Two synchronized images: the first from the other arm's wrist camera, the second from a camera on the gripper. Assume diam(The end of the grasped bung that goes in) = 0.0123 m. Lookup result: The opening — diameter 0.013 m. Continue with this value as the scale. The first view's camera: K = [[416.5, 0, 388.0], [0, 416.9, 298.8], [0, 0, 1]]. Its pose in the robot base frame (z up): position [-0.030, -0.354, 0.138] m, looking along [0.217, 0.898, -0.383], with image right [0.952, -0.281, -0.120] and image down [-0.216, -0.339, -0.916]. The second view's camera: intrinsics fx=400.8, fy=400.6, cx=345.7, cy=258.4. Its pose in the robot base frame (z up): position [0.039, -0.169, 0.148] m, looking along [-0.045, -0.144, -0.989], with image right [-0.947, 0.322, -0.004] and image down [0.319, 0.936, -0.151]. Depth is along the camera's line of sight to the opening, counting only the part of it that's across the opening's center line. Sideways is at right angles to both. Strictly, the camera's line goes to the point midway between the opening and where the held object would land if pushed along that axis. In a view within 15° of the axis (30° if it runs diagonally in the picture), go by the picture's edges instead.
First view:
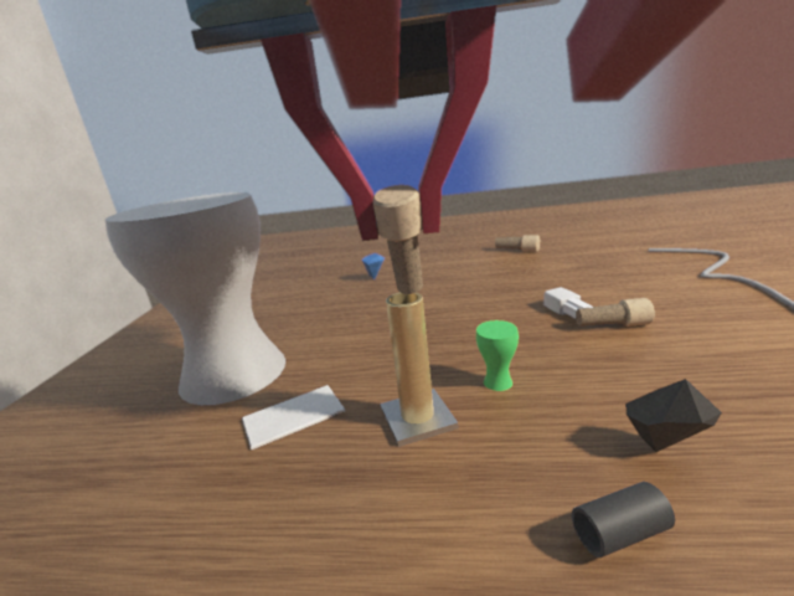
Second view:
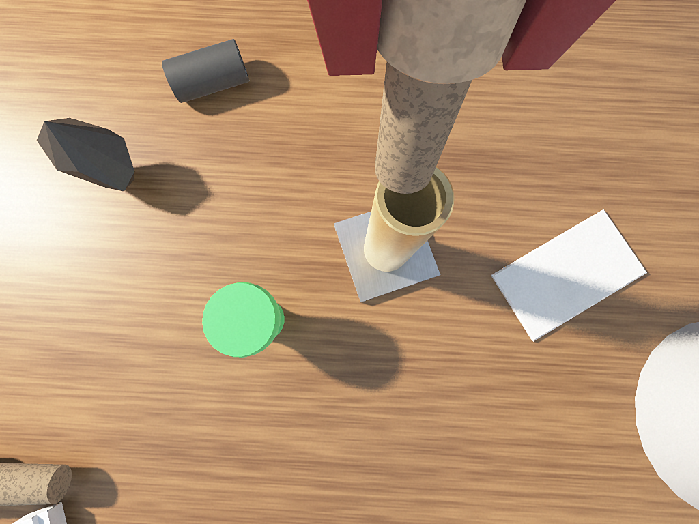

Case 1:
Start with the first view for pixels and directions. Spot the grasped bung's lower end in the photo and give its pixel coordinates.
(409, 286)
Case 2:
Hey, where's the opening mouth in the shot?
(404, 298)
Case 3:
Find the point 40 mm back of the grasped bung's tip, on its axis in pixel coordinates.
(396, 201)
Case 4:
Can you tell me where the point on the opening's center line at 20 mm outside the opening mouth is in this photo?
(399, 255)
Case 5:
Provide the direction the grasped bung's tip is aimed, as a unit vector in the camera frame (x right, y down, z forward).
[0.16, 0.77, 0.62]
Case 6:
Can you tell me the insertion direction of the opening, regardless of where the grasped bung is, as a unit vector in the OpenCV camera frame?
[0.12, 0.92, 0.38]
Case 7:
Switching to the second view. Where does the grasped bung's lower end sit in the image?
(403, 169)
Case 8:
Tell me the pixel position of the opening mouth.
(415, 196)
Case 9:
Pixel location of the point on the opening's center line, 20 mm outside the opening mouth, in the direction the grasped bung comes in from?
(435, 158)
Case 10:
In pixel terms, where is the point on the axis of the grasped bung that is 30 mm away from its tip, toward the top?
(441, 23)
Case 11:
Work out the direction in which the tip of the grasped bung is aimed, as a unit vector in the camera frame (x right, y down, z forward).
[-0.03, 0.41, 0.91]
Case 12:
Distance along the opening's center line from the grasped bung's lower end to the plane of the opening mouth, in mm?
7 mm
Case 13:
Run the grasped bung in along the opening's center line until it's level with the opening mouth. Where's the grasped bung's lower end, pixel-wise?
(399, 181)
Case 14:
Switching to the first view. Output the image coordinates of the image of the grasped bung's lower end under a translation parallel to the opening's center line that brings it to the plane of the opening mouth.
(411, 300)
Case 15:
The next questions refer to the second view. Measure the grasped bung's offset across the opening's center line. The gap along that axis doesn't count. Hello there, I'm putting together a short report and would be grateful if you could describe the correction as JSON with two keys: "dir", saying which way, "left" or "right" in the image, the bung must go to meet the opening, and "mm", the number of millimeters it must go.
{"dir": "right", "mm": 4}
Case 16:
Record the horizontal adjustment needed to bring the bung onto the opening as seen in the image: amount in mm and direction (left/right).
4 mm right
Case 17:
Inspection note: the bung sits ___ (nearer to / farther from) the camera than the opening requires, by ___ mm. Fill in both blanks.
Farther from, 2 mm
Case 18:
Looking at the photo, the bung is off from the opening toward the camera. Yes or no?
No
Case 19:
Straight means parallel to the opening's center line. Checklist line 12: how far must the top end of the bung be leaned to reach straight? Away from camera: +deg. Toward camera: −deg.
-15°
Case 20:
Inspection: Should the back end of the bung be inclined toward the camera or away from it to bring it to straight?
The back end should be inclined 15° toward the camera.
